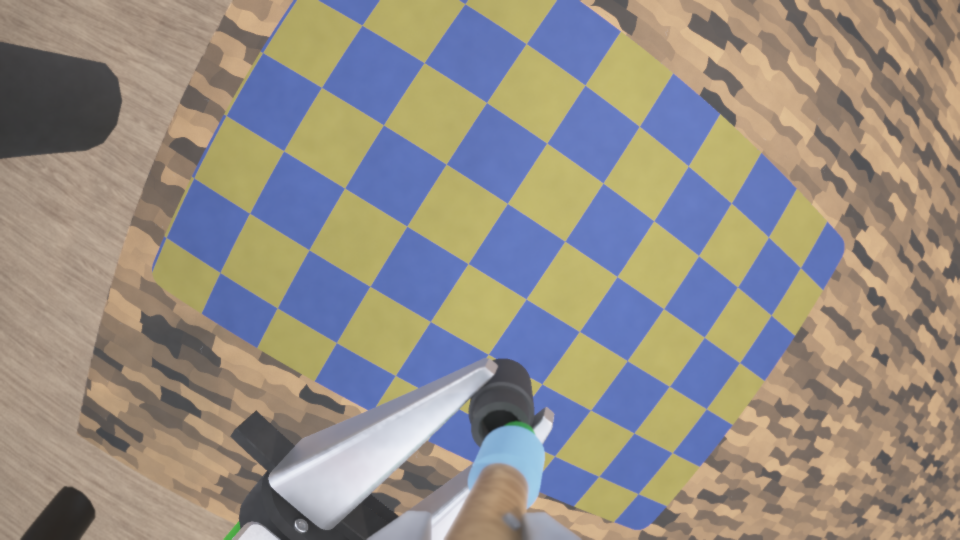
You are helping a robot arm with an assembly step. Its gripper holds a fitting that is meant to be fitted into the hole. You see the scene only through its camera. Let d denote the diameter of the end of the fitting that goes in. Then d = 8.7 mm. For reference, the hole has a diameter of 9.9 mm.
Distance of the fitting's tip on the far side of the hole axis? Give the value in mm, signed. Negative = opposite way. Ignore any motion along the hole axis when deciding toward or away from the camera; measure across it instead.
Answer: -0.1
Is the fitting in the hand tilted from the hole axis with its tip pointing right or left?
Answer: right
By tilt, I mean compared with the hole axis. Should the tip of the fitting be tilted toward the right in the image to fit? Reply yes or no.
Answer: no
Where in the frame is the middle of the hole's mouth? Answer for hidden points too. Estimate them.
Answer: x=500, y=429
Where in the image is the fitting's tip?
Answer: x=517, y=438
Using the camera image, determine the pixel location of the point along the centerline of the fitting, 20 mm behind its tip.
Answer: x=505, y=478
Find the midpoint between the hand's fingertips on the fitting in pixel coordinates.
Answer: x=476, y=527
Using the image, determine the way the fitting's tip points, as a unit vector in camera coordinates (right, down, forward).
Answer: [0.19, -0.09, 0.98]
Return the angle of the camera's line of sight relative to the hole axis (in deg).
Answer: 23
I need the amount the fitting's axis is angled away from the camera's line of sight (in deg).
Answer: 25
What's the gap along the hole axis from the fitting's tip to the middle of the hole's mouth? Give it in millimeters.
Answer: 5.3 mm
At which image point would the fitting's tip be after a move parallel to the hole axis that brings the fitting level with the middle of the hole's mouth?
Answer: x=517, y=429
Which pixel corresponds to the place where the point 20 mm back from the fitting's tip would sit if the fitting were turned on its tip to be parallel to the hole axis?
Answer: x=518, y=478
